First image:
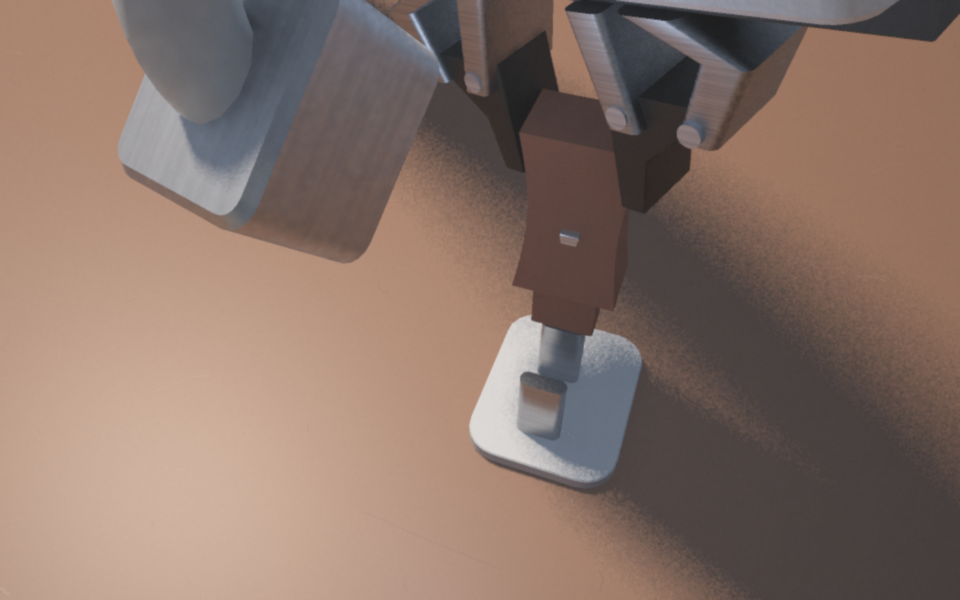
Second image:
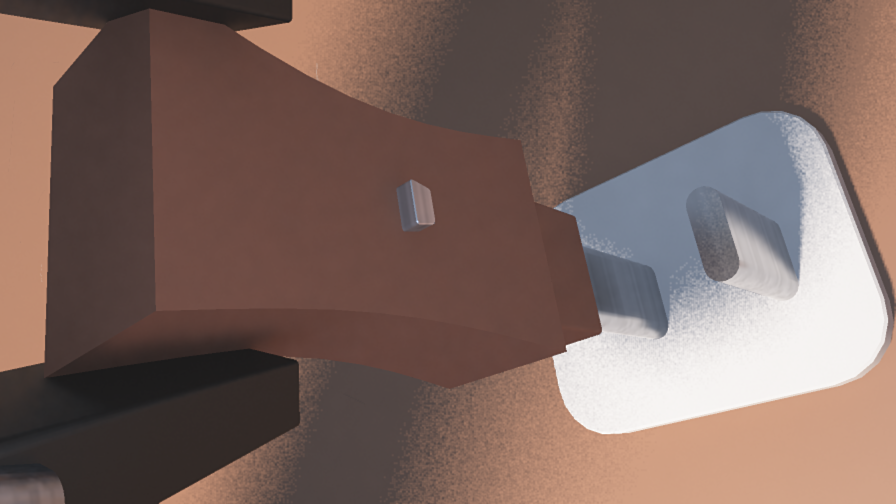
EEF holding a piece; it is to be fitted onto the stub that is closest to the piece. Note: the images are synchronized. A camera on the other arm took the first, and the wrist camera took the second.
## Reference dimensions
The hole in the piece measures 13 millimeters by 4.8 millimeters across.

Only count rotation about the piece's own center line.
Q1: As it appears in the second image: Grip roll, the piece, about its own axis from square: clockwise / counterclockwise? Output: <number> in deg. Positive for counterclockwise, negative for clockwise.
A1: 25
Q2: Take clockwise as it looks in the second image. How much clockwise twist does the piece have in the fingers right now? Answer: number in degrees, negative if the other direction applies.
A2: -25
